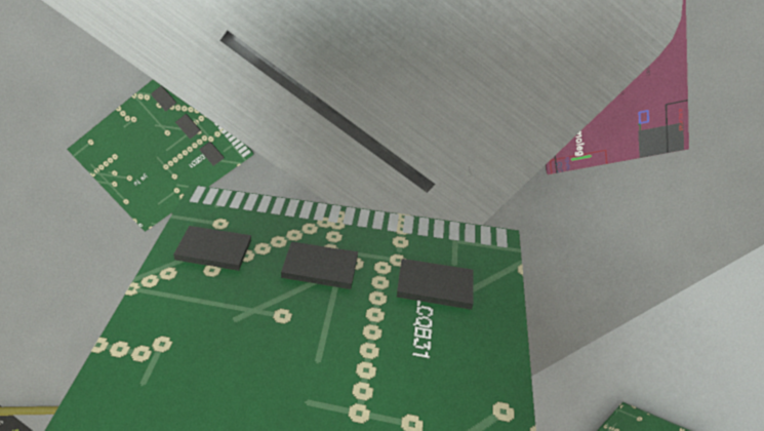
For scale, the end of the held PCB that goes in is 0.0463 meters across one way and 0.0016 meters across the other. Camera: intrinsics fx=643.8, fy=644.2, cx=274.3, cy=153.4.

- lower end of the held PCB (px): (345, 209)
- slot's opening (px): (330, 114)
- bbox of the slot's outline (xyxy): [219, 29, 435, 193]
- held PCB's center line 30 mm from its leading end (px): (299, 390)
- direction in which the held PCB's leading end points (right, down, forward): [0.25, -0.56, 0.79]
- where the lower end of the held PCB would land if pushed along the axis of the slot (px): (345, 134)

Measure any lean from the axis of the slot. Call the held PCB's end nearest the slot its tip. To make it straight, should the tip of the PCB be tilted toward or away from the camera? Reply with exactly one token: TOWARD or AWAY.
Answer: AWAY

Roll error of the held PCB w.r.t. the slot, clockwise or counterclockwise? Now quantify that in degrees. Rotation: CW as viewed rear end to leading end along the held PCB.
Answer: counterclockwise, 35°

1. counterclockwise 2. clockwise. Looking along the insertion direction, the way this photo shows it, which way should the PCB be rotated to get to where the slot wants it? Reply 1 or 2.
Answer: 2

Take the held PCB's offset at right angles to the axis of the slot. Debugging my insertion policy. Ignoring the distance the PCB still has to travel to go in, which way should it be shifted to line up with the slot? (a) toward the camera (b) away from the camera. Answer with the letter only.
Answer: a

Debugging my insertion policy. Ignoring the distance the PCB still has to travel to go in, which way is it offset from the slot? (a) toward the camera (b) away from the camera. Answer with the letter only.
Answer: b
